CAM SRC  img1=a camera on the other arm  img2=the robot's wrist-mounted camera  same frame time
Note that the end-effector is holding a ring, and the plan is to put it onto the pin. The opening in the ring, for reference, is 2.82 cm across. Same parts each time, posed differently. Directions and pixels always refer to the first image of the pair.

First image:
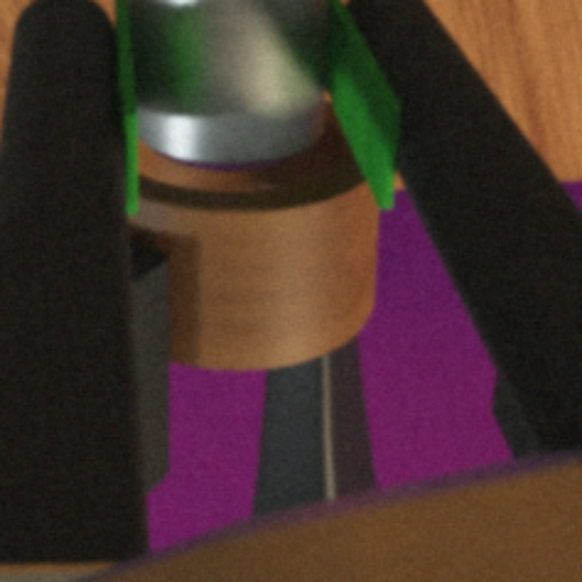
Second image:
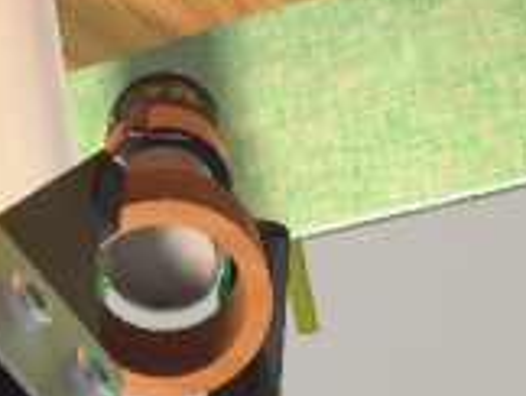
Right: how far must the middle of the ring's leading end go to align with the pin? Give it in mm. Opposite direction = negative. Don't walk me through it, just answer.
0.0
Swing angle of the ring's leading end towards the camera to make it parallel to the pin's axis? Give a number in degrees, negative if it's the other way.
0.0
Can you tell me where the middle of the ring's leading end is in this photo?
(224, 136)

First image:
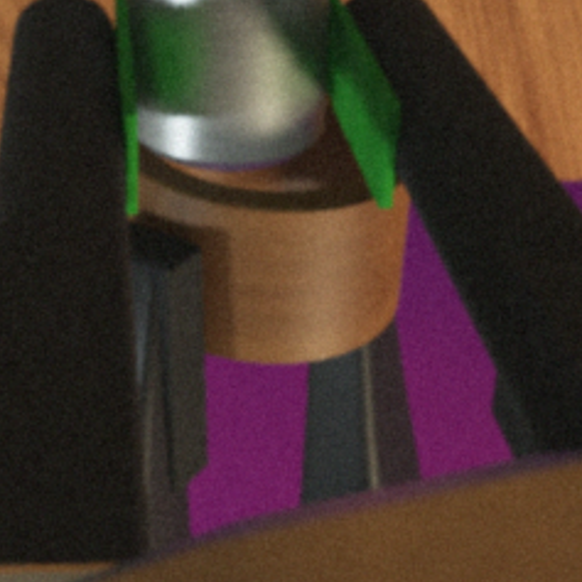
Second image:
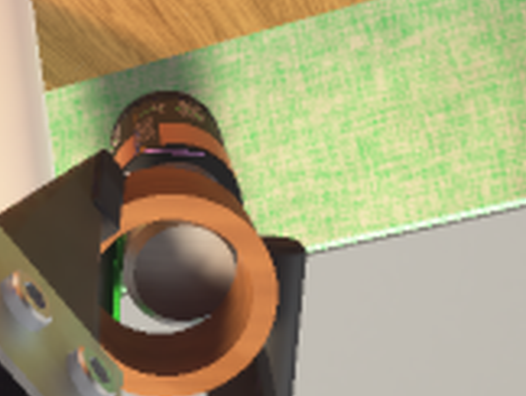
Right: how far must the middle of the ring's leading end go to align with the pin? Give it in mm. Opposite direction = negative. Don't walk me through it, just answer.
-4.1
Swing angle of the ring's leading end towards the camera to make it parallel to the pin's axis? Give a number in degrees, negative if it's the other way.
-1.4
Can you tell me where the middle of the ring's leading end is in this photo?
(259, 134)

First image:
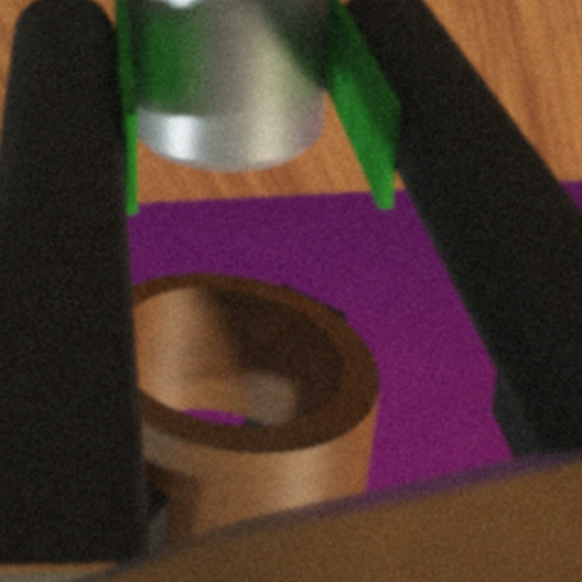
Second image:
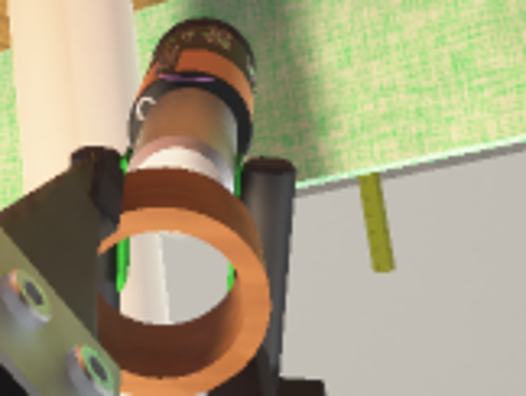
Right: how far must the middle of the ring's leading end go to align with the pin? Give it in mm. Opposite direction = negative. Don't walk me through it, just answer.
-0.9
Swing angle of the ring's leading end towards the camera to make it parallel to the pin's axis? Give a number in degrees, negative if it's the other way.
0.9
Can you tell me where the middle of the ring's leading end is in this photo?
(228, 350)

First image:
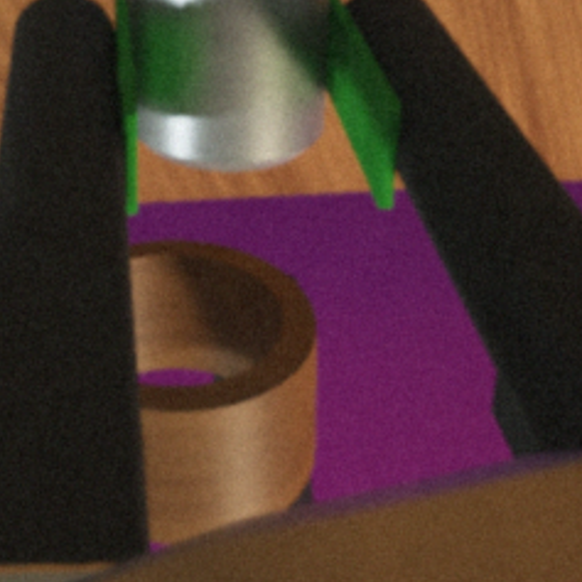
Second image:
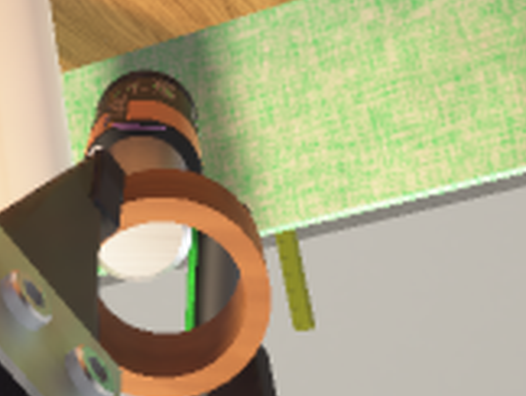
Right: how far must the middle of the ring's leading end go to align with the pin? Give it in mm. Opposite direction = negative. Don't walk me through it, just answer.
6.1
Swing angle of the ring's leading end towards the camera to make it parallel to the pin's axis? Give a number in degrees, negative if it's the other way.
-2.0
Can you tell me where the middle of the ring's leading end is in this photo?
(173, 314)

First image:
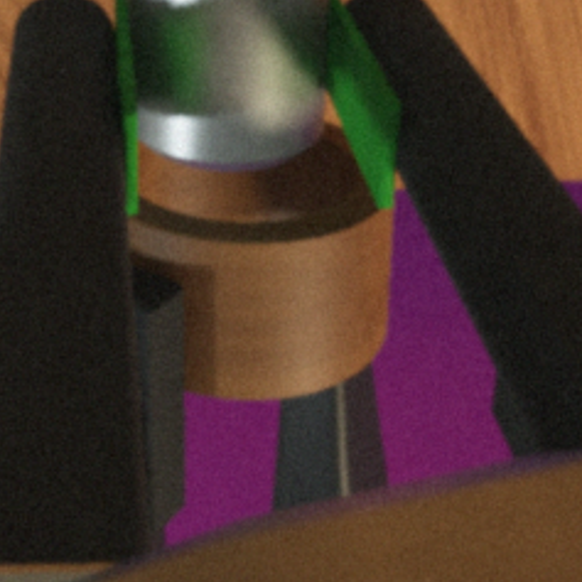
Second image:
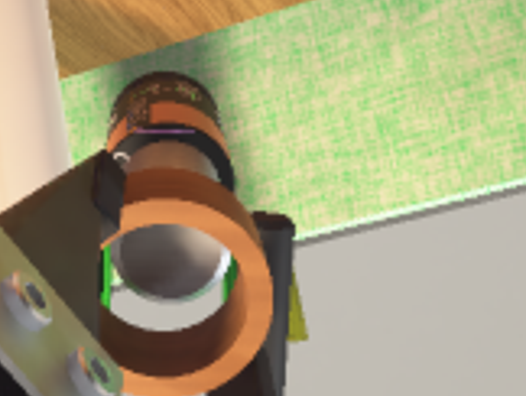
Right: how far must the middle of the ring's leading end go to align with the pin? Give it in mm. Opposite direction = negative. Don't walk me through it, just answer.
-1.6
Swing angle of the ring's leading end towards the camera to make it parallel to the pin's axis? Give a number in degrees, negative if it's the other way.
0.0
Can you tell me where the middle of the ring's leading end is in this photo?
(236, 164)
